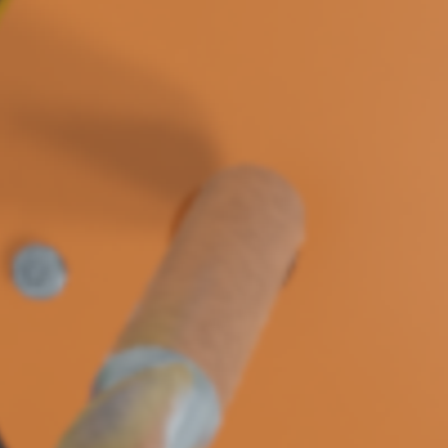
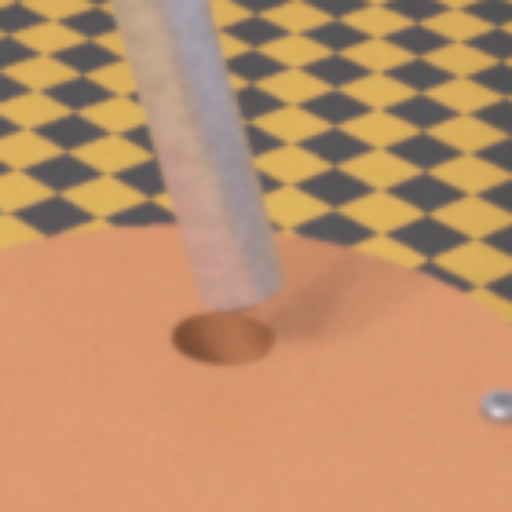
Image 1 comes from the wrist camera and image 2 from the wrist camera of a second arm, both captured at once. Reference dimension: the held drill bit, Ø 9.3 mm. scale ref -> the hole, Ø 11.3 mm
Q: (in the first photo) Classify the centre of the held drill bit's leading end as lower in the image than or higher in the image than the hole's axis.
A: Higher

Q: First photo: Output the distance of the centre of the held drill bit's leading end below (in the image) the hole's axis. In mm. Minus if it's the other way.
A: -3

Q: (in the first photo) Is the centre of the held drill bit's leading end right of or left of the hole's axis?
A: Right

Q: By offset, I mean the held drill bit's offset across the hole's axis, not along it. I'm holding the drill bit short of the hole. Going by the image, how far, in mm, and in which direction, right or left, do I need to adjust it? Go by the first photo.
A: 3 mm, left

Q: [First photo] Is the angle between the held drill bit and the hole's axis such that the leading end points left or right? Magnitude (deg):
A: Left, 2°

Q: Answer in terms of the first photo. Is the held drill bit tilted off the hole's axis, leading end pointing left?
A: Yes

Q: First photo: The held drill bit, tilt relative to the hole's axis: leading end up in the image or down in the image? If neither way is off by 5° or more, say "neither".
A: Up
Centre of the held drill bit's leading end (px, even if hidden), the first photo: (251,214)
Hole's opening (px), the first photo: (233,243)
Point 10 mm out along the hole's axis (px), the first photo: (209,245)
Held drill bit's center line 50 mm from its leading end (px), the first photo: (143,429)
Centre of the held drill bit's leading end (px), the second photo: (244,293)
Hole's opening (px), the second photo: (223,338)
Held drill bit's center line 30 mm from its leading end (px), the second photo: (169,35)
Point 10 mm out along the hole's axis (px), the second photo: (227,257)
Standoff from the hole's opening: 8 mm
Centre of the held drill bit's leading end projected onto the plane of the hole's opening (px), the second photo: (241,356)
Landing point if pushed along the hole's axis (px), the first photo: (269,213)

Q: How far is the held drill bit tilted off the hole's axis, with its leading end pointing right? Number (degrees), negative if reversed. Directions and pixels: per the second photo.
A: 17

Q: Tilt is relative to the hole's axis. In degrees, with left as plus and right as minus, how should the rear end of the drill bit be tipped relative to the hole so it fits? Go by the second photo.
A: -17°

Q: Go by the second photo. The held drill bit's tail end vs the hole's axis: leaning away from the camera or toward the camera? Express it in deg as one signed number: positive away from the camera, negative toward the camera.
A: 1
